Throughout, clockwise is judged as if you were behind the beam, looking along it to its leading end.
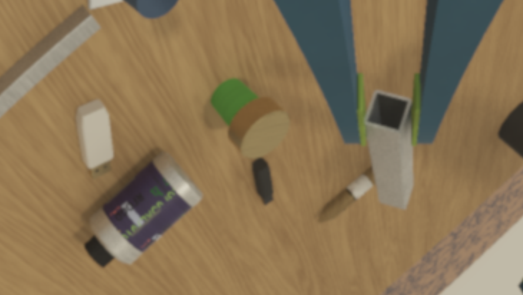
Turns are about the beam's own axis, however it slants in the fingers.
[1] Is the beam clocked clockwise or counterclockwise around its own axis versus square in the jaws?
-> clockwise
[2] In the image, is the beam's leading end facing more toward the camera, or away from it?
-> away
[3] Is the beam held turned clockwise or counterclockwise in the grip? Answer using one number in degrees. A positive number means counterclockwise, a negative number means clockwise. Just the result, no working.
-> -17
